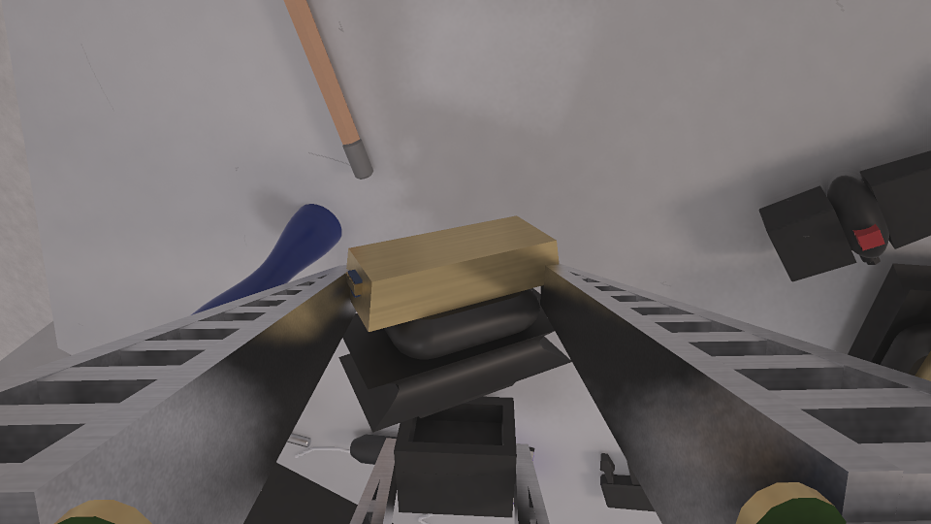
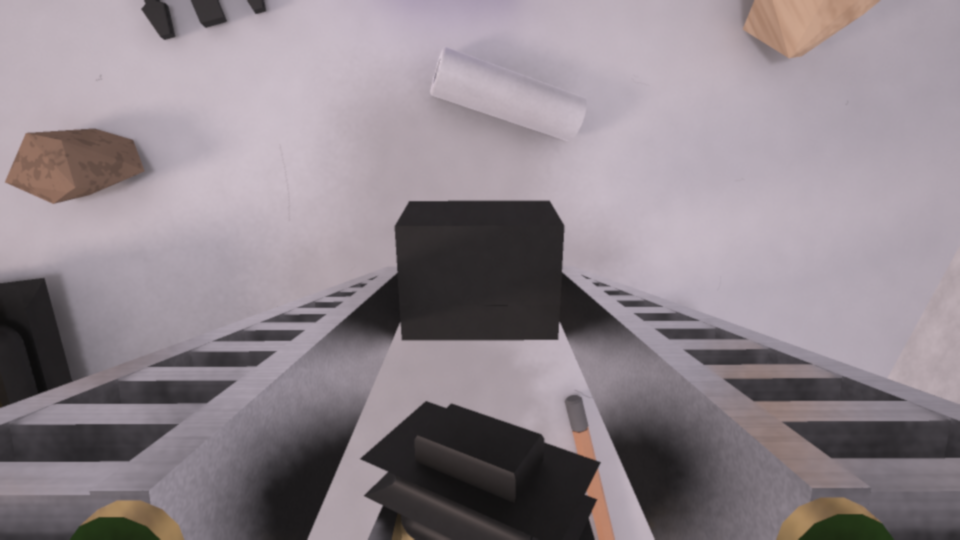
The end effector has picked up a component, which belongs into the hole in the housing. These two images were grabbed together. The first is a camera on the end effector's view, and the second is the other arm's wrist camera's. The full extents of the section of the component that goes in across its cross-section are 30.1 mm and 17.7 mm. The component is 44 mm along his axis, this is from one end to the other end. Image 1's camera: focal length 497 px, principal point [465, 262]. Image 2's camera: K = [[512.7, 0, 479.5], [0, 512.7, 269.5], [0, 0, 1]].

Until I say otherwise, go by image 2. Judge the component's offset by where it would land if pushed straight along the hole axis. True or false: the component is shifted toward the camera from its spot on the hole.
True
